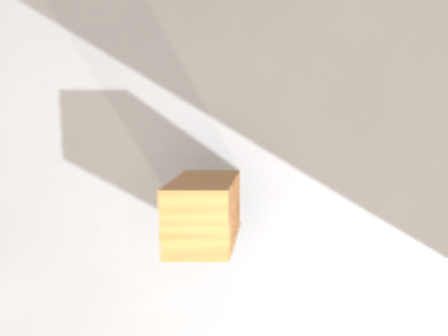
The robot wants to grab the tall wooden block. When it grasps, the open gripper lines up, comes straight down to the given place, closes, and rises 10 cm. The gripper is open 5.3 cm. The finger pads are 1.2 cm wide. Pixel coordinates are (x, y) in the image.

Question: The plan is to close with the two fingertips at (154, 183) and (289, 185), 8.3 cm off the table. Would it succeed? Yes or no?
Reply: Yes
